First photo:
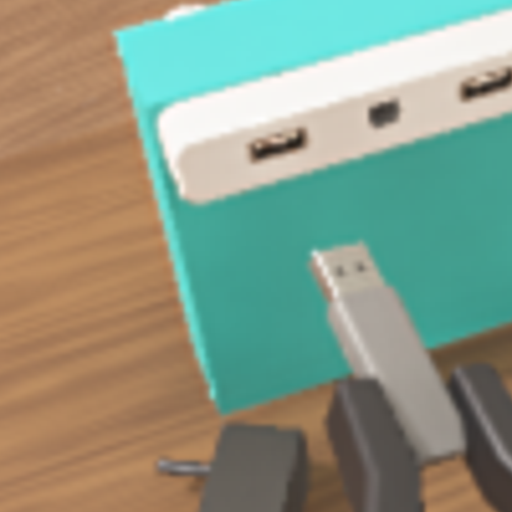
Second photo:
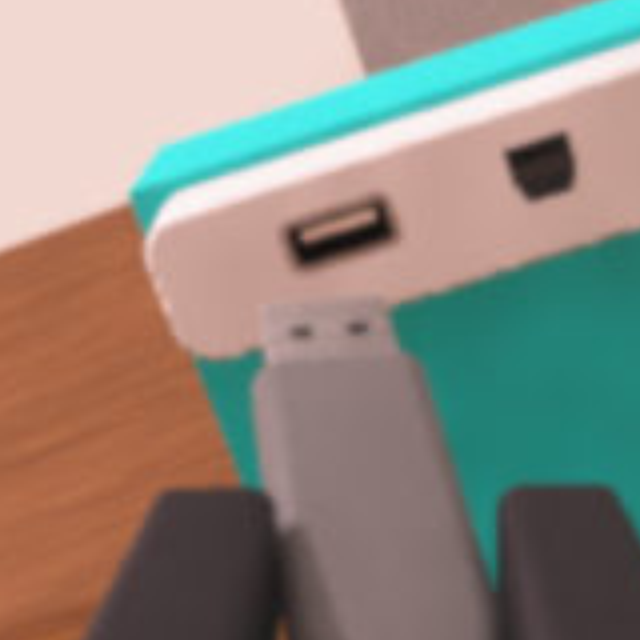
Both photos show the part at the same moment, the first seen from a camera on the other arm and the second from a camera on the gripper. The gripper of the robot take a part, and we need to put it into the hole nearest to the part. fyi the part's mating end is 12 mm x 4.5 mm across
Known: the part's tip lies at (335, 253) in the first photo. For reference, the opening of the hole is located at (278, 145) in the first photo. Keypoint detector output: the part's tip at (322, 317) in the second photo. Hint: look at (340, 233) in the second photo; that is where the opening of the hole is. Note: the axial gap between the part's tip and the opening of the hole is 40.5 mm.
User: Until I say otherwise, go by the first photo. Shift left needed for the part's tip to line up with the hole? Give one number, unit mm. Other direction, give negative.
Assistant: 1
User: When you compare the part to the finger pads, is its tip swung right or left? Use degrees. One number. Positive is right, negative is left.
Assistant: -9
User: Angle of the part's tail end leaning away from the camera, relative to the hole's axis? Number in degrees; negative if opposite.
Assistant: 16
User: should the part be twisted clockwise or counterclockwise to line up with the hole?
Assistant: counterclockwise
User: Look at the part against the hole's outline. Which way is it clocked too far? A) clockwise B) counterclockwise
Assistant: A
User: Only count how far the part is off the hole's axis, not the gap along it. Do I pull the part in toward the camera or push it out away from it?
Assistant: Push it out away from the camera, 3 mm.
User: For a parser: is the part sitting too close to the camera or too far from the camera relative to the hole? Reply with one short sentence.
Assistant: It is too close to the camera.
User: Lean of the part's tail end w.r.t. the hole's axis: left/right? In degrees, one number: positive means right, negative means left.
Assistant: 1
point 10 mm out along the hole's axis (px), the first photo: (291, 172)
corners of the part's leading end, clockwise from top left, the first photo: (314, 252), (363, 242), (356, 253), (308, 264)
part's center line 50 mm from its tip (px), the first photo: (437, 455)
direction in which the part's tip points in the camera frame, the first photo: [-0.42, -0.83, 0.37]
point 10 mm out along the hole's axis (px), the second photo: (337, 256)
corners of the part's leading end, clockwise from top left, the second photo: (260, 302), (383, 293), (382, 332), (261, 342)
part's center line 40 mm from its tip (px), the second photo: (387, 610)
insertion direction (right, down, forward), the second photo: [-0.01, -0.27, 0.96]
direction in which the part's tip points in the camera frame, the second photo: [-0.17, -0.49, 0.86]
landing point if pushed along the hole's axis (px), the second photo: (335, 211)
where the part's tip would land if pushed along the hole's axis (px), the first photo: (278, 135)
